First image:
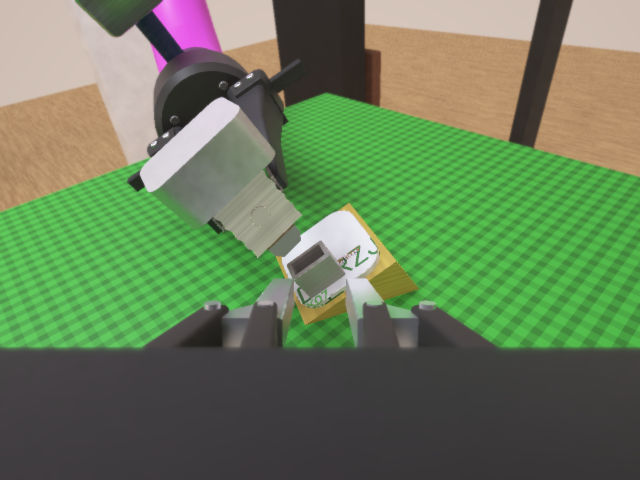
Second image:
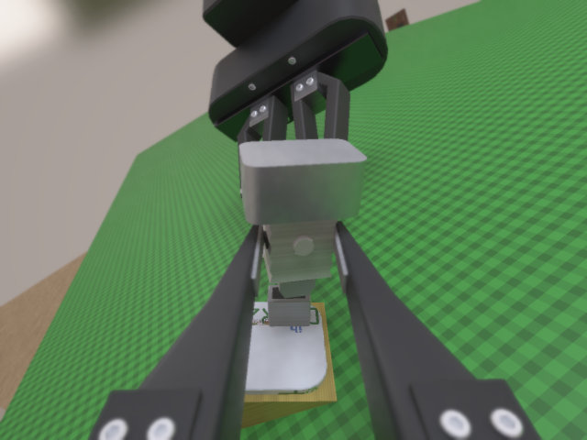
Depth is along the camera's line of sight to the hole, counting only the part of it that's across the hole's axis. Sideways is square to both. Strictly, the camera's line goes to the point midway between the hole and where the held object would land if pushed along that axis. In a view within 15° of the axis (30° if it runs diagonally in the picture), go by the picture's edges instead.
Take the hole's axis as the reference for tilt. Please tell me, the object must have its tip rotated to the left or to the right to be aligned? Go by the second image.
To the right.

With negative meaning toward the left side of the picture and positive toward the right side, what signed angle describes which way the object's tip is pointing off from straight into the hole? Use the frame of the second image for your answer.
-2°

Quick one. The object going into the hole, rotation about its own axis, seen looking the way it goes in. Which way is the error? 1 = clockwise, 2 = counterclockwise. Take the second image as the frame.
2

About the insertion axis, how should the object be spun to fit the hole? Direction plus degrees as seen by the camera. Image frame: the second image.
CW 11°

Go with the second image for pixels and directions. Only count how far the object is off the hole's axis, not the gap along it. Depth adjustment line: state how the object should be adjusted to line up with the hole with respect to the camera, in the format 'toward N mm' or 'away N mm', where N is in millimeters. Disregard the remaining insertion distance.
away 7.0 mm

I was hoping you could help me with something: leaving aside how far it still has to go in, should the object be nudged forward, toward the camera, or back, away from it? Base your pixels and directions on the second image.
back

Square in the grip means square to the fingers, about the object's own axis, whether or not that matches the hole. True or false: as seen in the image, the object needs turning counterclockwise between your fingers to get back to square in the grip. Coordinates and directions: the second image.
False

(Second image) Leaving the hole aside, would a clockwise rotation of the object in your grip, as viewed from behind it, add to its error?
No

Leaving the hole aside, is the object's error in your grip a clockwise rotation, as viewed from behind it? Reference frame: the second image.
No

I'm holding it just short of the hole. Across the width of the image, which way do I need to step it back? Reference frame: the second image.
To the left.

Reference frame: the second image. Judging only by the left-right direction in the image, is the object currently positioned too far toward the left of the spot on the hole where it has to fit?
No

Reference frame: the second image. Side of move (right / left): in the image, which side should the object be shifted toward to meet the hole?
Left
